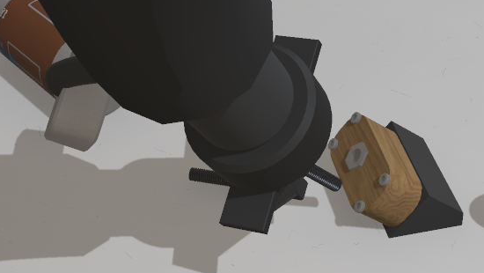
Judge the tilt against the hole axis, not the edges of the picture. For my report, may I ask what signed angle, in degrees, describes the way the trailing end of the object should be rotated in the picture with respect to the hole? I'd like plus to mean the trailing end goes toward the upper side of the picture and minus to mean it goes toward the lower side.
-2.8°
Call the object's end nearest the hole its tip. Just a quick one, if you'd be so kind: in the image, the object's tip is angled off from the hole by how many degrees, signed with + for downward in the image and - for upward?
+2.8°
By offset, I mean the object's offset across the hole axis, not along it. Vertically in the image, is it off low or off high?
Low
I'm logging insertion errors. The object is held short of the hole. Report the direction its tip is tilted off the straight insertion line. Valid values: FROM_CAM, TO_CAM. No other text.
FROM_CAM
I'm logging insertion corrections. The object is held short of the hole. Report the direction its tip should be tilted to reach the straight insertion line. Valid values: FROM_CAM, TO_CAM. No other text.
TO_CAM
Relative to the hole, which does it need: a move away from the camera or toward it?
away
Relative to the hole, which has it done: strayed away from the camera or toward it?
toward
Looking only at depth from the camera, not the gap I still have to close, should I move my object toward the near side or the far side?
Toward the far side.
